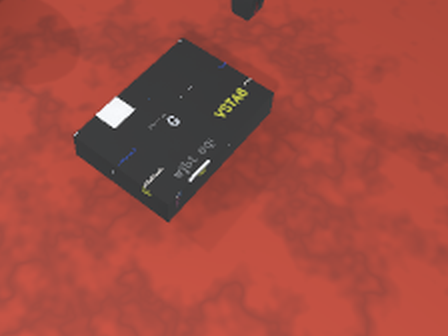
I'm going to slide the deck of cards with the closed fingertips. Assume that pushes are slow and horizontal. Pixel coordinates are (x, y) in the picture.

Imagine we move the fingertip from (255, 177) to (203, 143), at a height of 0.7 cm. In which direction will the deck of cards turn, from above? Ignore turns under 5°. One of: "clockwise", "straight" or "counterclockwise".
straight
